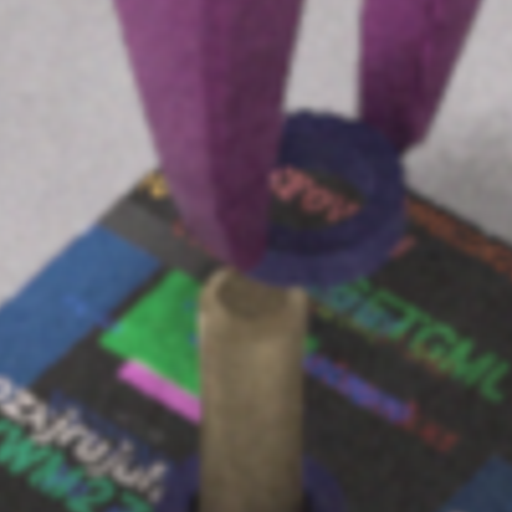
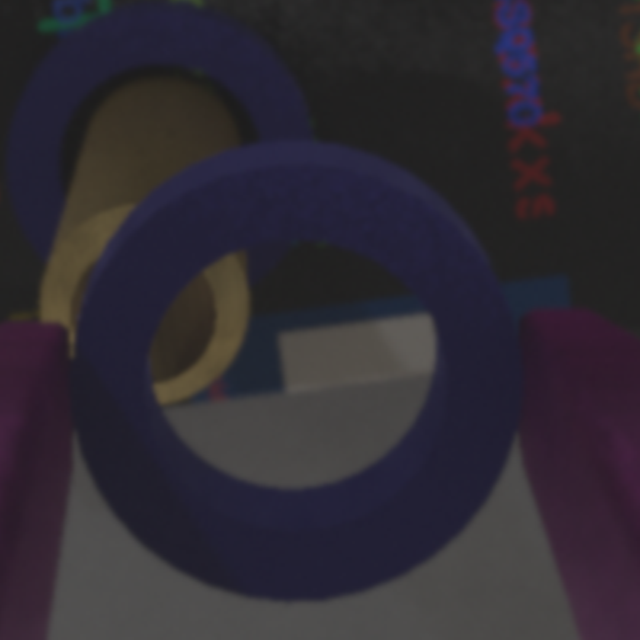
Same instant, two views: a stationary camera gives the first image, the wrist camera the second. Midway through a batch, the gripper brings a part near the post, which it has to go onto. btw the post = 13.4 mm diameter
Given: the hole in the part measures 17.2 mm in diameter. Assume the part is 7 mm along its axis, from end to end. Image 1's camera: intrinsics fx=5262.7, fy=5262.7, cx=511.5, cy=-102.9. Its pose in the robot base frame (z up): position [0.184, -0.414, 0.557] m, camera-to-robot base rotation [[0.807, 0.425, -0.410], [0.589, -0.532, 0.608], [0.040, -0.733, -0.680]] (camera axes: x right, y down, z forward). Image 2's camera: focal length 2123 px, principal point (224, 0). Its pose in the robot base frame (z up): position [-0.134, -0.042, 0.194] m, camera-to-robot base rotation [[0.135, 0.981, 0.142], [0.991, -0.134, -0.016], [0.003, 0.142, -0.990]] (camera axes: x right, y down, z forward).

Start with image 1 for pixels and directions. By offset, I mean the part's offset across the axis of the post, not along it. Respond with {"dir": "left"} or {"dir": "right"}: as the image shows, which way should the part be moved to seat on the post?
{"dir": "left"}

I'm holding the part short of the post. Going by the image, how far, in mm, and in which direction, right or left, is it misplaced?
7 mm, right

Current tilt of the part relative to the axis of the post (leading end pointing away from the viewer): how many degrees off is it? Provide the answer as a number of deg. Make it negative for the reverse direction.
0.0

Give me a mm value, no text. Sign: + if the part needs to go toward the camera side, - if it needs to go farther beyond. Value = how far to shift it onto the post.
6

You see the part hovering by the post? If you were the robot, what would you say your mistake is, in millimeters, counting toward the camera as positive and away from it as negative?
-6 mm
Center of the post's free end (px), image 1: (252, 293)
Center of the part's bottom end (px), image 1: (305, 217)
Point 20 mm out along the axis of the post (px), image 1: (253, 183)
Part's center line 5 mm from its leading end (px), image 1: (305, 190)
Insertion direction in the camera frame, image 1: [-0.04, 0.73, 0.68]
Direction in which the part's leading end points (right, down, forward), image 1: [-0.04, 0.73, 0.68]
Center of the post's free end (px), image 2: (143, 314)
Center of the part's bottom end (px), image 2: (292, 350)
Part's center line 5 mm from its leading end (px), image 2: (295, 377)
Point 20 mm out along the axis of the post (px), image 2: (130, 421)
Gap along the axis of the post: 7 mm
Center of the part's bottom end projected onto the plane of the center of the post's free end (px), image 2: (287, 315)
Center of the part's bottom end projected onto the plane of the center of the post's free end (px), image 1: (304, 257)

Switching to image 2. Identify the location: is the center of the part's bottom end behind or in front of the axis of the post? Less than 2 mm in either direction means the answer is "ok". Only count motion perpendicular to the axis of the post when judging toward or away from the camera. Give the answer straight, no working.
ok
